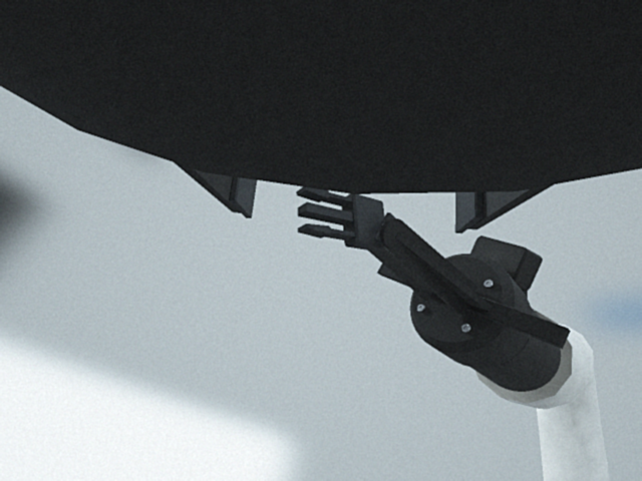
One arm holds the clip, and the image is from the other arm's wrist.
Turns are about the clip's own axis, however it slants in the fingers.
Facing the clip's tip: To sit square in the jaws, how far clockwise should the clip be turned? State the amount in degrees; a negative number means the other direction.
27

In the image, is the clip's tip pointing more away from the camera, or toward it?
toward

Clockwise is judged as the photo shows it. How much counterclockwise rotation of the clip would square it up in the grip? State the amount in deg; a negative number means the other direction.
-27

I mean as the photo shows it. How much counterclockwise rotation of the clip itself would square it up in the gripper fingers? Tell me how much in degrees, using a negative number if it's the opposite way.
-27

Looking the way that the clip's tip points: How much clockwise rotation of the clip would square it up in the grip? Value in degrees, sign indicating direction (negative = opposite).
-27
